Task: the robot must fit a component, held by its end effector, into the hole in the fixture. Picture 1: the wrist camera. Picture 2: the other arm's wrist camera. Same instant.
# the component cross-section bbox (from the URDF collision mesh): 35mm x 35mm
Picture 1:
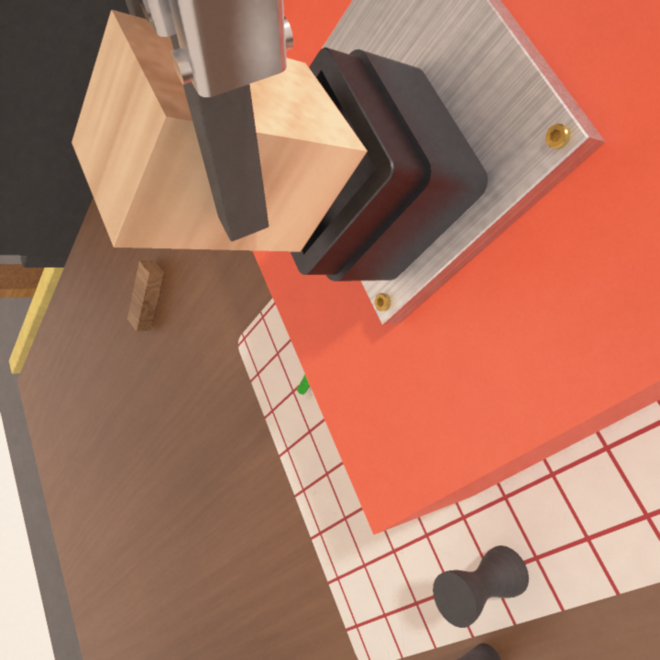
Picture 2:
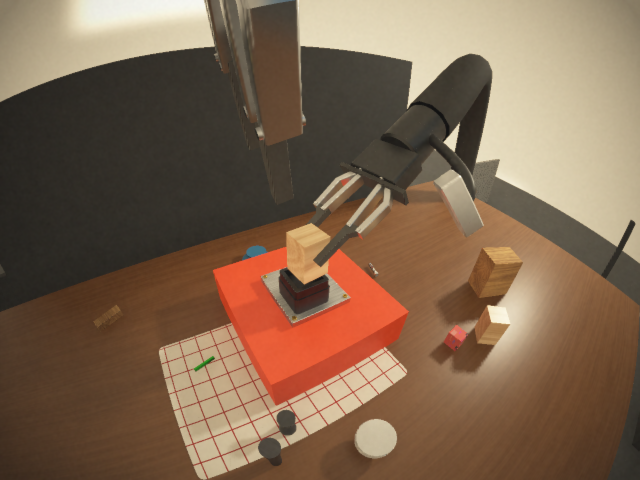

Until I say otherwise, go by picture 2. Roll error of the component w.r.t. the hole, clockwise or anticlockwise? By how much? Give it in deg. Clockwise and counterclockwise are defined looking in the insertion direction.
6° anticlockwise
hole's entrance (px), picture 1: [312, 165]
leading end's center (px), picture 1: [302, 159]
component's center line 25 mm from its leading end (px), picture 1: [222, 147]
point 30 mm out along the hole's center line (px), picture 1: [219, 152]
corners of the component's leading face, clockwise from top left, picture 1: [305, 63], [367, 151], [300, 251], [250, 165]
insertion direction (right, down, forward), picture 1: [0.75, -0.06, 0.65]
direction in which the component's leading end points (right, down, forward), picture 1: [0.75, -0.06, 0.66]
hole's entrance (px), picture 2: [303, 274]
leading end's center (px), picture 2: [307, 270]
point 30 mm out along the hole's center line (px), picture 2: [303, 255]
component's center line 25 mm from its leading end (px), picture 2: [307, 254]
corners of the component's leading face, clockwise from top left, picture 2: [287, 268], [310, 258], [327, 272], [304, 284]
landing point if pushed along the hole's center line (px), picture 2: [307, 274]
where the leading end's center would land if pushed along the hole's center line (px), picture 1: [322, 161]
